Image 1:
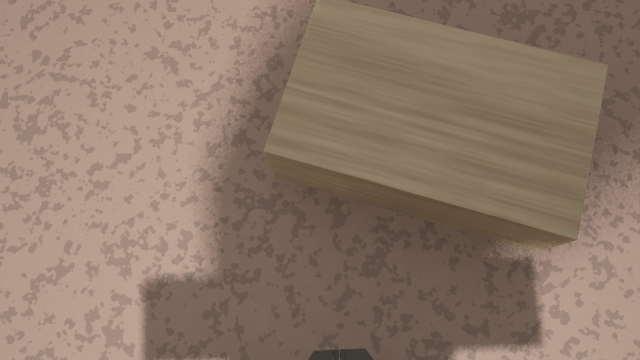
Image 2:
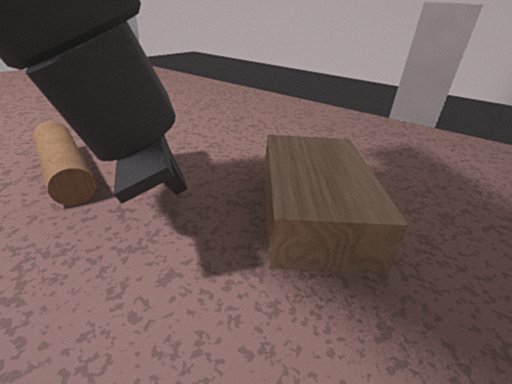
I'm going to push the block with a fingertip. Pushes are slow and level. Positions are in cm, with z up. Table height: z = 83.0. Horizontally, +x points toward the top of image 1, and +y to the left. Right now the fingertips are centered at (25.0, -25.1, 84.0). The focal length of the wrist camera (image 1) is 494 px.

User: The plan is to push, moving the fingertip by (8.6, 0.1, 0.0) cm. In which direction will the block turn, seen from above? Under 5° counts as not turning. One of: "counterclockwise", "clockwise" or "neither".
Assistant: clockwise

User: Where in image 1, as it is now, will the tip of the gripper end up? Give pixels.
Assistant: (334, 123)

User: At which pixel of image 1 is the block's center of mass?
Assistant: (429, 124)

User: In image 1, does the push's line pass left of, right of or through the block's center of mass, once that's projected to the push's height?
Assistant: Left of it
